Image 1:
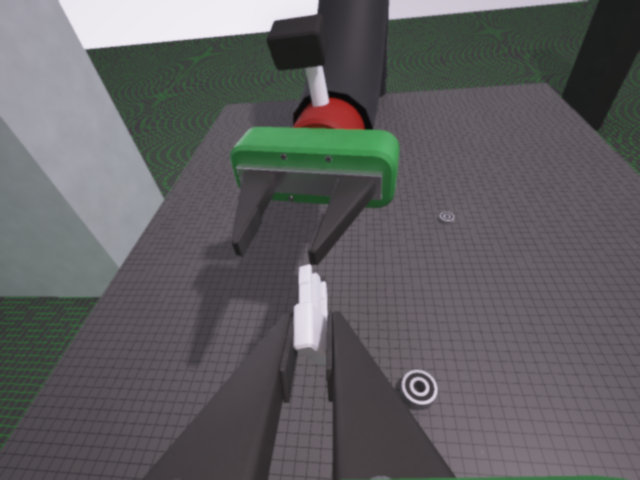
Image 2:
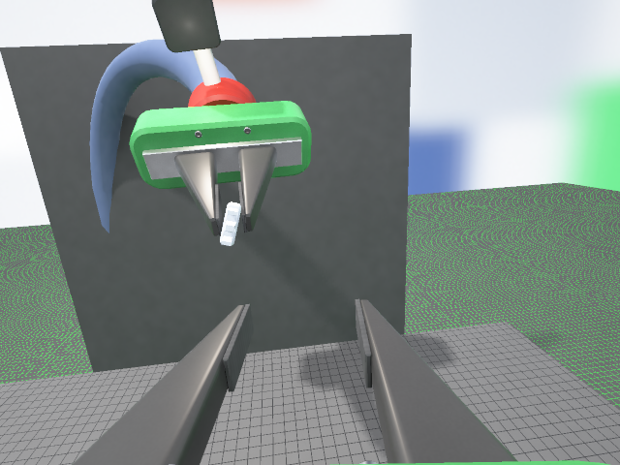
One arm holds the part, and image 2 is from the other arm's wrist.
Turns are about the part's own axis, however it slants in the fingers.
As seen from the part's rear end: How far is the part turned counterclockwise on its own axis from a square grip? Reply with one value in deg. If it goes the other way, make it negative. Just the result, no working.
+20
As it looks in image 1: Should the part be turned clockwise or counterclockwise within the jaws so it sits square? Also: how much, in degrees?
Clockwise, 20 degrees
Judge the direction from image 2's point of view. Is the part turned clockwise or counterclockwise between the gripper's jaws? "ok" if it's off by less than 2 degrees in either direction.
Clockwise
